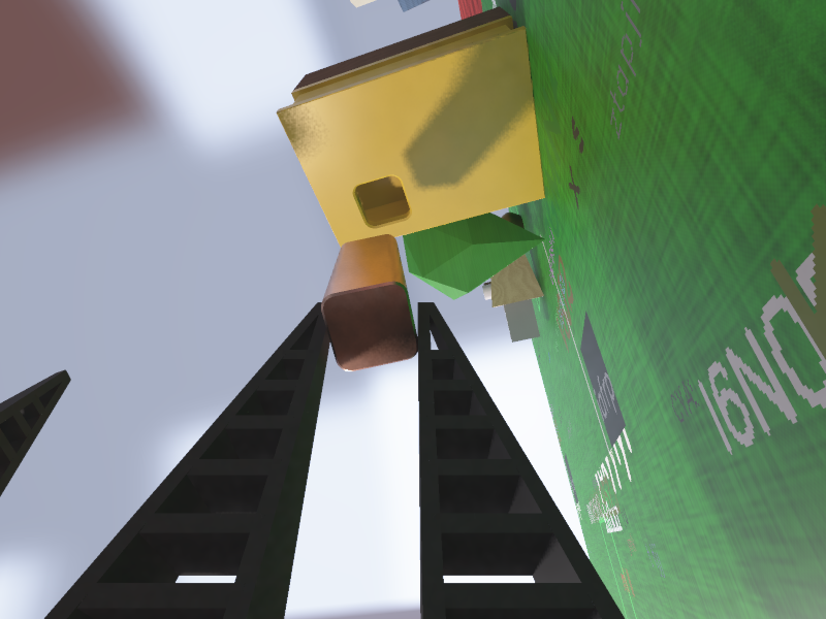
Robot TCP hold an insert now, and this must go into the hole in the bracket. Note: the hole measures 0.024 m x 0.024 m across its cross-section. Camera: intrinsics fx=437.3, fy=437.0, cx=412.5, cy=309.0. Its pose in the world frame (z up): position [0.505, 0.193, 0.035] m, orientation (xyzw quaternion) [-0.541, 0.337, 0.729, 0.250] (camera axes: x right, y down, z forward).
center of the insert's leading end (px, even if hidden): x=372, y=265
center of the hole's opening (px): x=382, y=202
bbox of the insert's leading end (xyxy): [339, 233, 404, 295]
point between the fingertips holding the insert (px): x=376, y=307
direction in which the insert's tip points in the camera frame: [-0.08, -0.35, 0.93]
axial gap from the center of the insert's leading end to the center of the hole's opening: 58 mm
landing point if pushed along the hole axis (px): x=380, y=199
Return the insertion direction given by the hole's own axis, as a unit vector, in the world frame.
[0.00, 1.00, 0.00]
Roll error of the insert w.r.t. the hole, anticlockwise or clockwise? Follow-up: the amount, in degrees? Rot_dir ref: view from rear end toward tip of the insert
clockwise, 7°
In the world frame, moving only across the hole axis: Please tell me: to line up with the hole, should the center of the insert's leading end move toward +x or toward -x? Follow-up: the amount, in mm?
-x, 2 mm
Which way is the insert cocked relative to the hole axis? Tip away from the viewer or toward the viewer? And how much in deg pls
away, 20°
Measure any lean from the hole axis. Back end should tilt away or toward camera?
away
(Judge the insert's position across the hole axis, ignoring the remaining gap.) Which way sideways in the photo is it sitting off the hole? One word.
left
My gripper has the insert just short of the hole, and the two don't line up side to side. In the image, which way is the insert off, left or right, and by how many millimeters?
Left, 1 mm
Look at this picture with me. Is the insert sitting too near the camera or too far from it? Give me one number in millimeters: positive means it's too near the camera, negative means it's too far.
+2 mm
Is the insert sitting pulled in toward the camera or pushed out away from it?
Pulled in toward the camera, 2 mm.
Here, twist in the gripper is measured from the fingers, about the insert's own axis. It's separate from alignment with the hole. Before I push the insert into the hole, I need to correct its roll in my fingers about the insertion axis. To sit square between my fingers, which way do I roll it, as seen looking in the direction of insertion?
Clockwise
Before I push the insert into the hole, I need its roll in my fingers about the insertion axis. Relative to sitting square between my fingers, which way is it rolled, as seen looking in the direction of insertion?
Counterclockwise
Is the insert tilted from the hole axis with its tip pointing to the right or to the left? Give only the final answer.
left
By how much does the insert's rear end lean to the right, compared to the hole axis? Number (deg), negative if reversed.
2
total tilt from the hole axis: 20°
